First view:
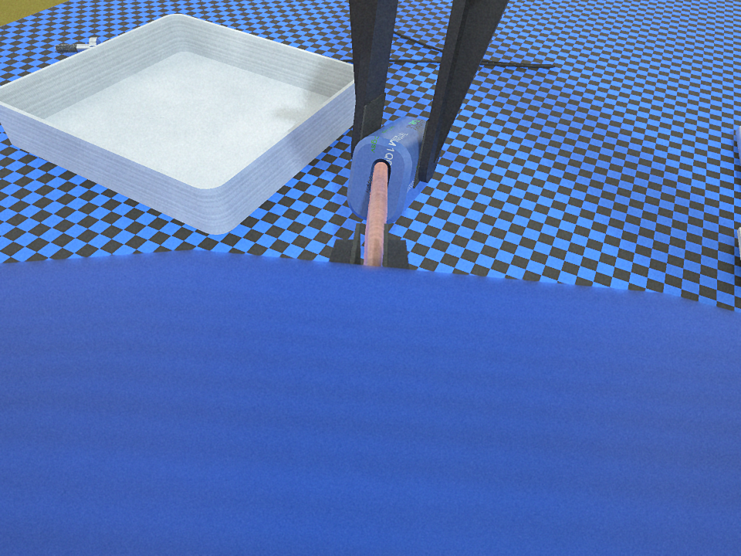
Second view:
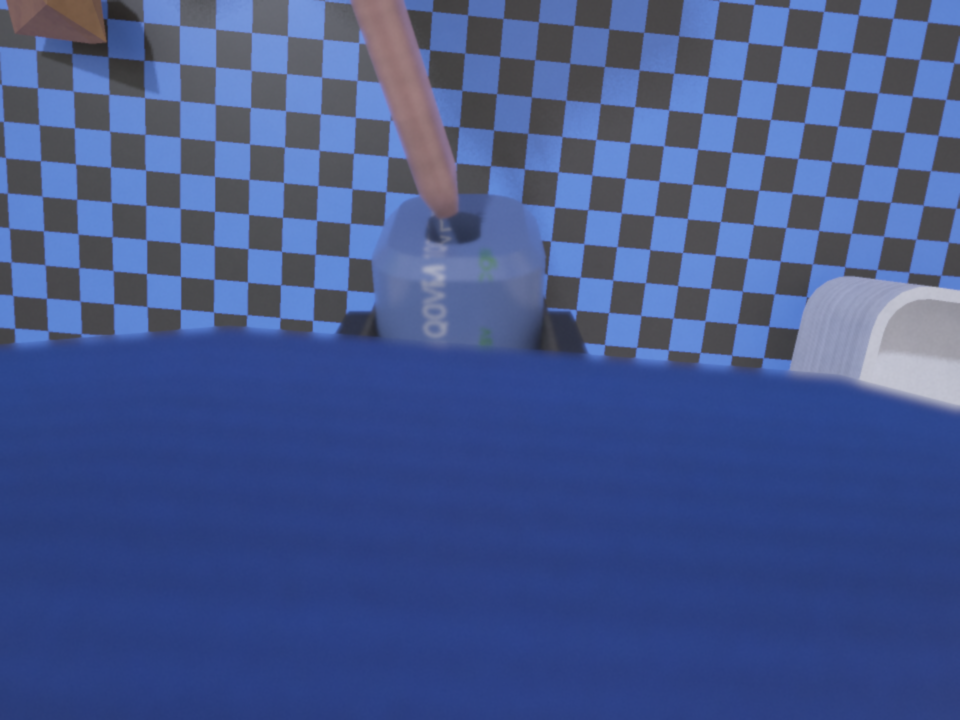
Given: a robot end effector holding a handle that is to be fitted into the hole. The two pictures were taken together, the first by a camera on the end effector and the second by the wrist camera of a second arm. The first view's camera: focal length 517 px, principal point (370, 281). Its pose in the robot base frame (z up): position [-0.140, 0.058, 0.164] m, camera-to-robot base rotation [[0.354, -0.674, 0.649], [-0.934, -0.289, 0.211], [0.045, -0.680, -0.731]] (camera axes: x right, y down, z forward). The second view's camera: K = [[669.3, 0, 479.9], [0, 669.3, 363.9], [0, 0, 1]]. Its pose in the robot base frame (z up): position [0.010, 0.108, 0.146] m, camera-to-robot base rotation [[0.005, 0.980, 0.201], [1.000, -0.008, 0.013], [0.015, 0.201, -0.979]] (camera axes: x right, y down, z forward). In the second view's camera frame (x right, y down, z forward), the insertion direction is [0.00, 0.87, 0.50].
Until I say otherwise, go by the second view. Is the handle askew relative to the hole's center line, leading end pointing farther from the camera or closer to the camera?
Farther

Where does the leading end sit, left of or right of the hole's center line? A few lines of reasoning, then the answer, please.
Leading end at (447, 207), hole at (453, 227)
Gap along the axis ≈ 3.3 mm
Pushed straight in, it lands at (448, 231)
Its miss has a component of 5.8 px left
Scale that way ≈ 7.36 px/mm
Offset = 5.8 / 7.36 = 0.8 mm
Answer: Left

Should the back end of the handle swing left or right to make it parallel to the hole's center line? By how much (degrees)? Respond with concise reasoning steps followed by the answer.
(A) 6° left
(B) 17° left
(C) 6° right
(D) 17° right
Leading end at (447, 207)
20 mm back along its center line: (394, 49)
If it were straight, that would be at (443, 39)
The difference has a component of 48.9 px left
At about 8.6 px/mm, that's 48.9 / 8.6 = 5.7 mm
Its back end leans asin(5.7 / 20) = 17° that way, so its leading end points right
Answer: D

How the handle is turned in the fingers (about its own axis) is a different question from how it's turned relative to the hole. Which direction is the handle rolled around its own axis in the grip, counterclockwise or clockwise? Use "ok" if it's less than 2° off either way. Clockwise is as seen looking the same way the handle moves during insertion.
Clockwise

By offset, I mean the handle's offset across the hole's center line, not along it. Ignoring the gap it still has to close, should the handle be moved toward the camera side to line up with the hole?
No
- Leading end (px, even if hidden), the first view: (379, 175)
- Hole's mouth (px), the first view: (379, 177)
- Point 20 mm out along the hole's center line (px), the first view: (361, 193)
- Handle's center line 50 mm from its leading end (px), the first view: (376, 219)
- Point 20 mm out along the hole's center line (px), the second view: (450, 68)
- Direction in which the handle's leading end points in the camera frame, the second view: [0.28, 0.79, 0.55]
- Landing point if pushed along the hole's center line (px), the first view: (382, 173)
